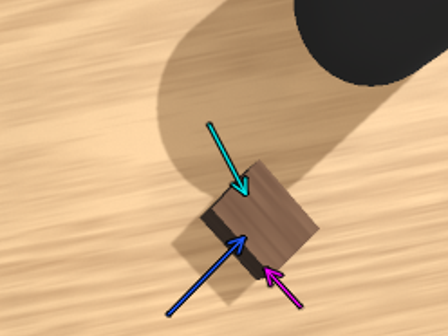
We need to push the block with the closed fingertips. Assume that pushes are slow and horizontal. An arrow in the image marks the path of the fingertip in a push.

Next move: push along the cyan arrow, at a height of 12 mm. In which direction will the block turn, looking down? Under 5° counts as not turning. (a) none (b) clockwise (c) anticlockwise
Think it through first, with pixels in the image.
The push goes from (209, 124) to (245, 193).
In the image, it goes mostly down.
The center of mass is at (257, 223).
The push's line passes through the center of mass.
Pushing down, through the center of mass, slides it with almost no turn.
Answer: a
